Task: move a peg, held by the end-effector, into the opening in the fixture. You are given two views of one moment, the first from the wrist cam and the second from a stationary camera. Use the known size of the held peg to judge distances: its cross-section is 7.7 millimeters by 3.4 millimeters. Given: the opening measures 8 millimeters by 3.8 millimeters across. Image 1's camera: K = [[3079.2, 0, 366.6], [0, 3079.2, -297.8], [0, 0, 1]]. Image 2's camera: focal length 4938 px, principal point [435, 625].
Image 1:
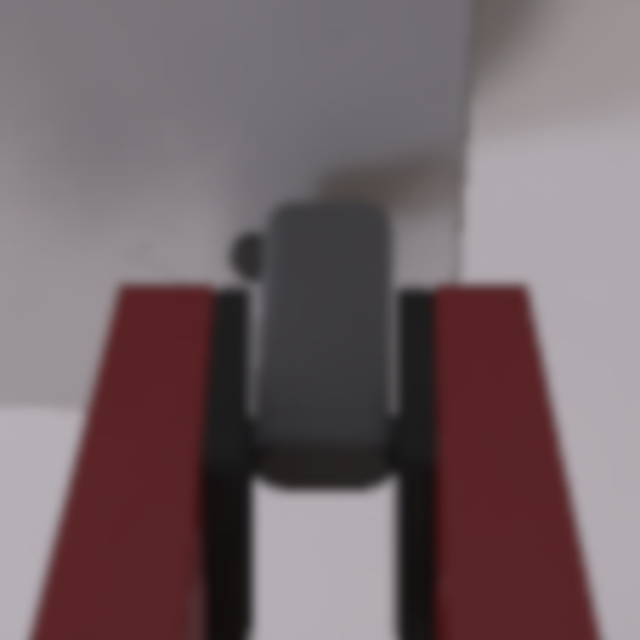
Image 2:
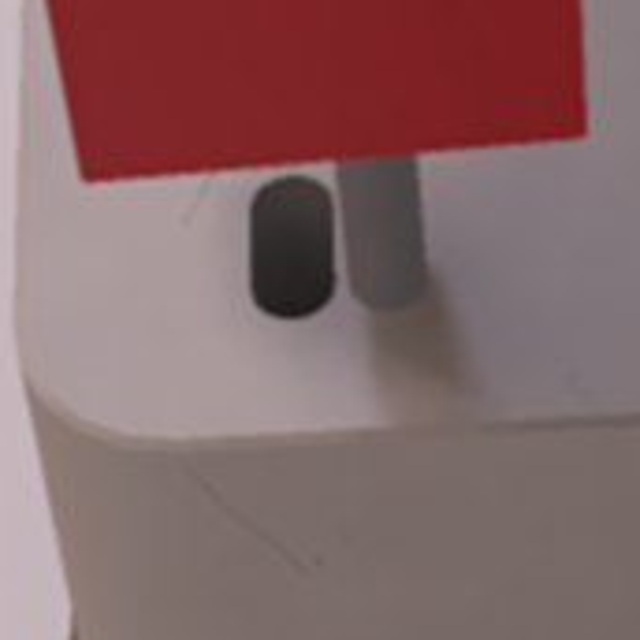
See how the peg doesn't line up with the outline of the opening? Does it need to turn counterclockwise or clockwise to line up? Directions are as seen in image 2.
clockwise
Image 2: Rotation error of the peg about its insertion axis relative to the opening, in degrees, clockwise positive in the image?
-2
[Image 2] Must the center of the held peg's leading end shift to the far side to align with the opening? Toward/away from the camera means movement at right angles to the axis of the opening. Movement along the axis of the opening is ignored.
Yes
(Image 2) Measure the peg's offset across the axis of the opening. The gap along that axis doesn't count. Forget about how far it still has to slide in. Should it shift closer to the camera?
No
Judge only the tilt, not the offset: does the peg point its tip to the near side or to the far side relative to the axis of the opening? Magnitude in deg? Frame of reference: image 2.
Far side, 1°
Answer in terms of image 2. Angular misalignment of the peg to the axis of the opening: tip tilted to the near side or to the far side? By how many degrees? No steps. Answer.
Far side, 1°
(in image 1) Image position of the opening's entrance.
[292, 258]
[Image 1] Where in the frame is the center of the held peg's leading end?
[328, 223]
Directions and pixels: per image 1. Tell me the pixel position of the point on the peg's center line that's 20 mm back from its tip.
[324, 417]
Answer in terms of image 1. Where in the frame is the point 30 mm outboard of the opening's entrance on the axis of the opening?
[270, 566]
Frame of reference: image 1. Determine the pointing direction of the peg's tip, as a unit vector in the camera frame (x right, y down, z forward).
[0.00, -0.37, 0.93]
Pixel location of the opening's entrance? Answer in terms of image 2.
[292, 246]
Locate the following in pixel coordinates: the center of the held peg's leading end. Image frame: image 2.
[385, 244]
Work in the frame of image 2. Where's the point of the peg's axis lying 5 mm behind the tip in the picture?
[377, 171]
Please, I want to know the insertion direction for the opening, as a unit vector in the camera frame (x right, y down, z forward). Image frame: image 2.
[0.06, 0.56, 0.83]
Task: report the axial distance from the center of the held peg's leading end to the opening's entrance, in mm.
2 mm
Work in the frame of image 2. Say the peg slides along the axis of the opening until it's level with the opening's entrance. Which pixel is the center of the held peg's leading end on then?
[389, 279]
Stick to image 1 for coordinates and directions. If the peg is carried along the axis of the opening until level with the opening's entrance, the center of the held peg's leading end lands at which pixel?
[329, 201]
